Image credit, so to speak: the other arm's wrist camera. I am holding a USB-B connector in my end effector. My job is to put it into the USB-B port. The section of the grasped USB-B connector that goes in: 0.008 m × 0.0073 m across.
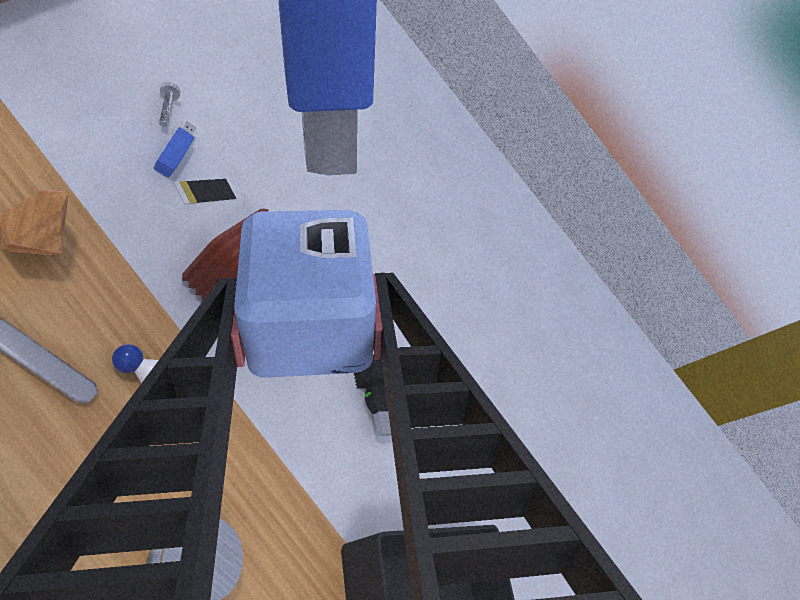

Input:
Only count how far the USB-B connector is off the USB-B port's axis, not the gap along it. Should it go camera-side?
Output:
No.
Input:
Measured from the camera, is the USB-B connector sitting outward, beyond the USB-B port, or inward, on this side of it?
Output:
Inward
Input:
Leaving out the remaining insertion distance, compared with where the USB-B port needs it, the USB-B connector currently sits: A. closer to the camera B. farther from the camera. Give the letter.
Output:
A
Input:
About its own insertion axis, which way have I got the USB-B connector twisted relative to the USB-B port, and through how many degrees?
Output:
Counterclockwise, through 4 degrees.
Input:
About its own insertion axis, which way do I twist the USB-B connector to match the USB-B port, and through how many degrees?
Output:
Clockwise, through 4 degrees.
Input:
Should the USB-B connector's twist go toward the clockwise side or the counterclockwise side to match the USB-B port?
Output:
clockwise
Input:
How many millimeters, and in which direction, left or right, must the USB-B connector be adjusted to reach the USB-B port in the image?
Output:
0.8 mm, left
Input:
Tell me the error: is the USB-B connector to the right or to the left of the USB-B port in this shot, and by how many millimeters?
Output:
To the right, 0.8 millimeters
